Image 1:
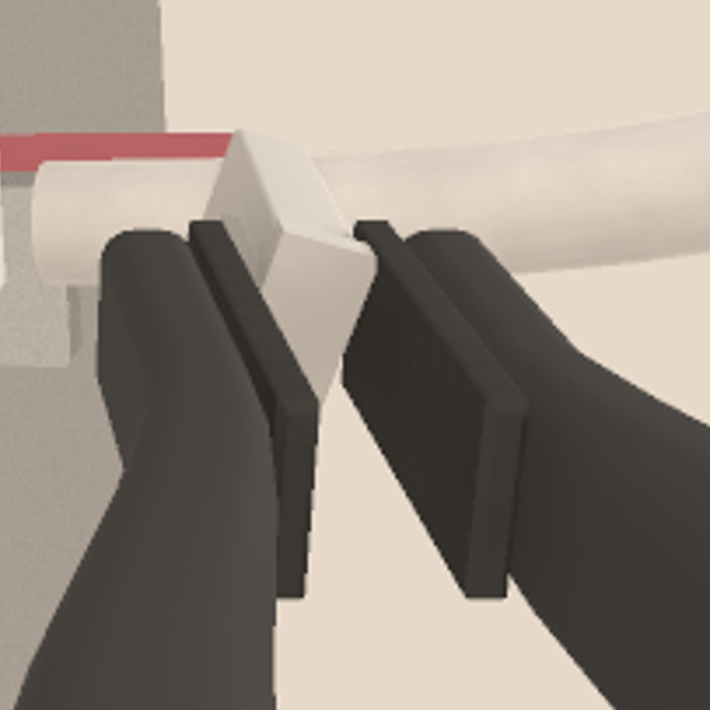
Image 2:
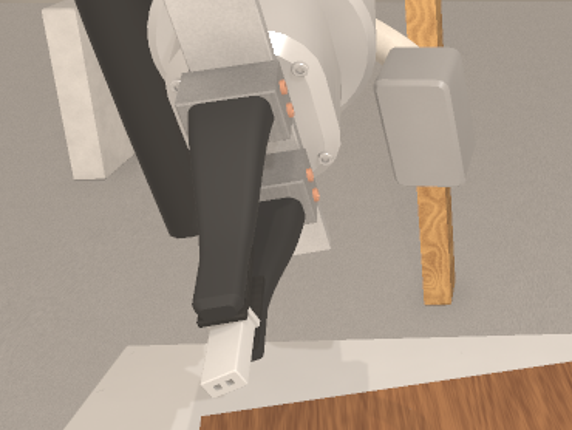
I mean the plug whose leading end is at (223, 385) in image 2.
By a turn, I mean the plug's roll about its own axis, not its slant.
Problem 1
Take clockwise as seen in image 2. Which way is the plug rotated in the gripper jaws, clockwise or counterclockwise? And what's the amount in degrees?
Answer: counterclockwise, 15°
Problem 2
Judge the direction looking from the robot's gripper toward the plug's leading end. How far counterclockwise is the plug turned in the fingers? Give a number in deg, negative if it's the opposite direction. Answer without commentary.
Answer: -15
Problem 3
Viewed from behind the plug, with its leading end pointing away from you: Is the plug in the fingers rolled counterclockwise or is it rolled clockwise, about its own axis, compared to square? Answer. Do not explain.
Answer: clockwise
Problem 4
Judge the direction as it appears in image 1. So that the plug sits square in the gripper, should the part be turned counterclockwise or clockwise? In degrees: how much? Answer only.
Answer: counterclockwise, 15°
